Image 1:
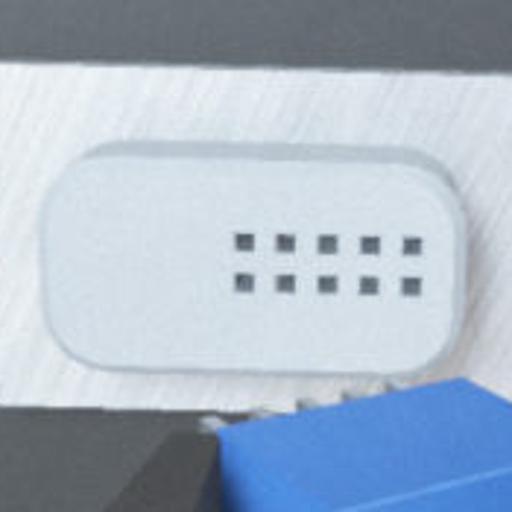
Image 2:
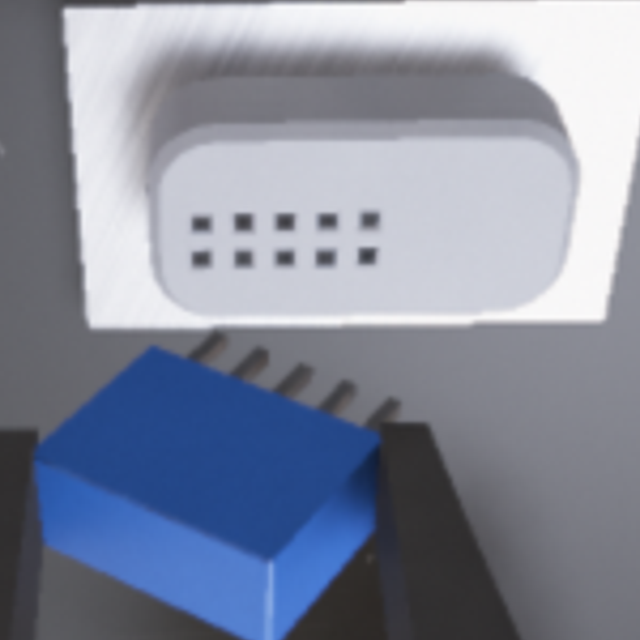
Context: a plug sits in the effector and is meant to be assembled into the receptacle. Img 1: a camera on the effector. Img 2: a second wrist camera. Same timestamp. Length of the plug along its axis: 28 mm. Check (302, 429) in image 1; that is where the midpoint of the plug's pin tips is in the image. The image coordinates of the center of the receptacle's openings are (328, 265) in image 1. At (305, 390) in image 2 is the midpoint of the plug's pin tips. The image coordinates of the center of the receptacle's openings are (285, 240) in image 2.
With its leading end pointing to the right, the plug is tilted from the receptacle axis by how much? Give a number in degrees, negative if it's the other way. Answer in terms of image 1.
-33
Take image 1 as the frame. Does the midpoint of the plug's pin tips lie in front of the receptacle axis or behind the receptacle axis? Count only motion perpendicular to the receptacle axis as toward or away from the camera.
Behind
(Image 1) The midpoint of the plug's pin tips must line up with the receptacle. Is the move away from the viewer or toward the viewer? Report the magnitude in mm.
Toward, 5.9 mm
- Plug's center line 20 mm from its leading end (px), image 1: (417, 504)
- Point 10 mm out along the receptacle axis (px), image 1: (322, 289)
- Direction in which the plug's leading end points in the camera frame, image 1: [-0.55, -0.22, 0.80]
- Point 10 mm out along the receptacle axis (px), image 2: (289, 287)
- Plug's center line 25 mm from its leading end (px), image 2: (165, 533)
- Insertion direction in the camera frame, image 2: [-0.01, -0.67, 0.74]
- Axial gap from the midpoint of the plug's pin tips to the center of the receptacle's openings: 37.4 mm
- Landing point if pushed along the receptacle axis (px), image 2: (287, 198)
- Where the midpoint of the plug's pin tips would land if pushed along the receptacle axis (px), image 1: (326, 312)
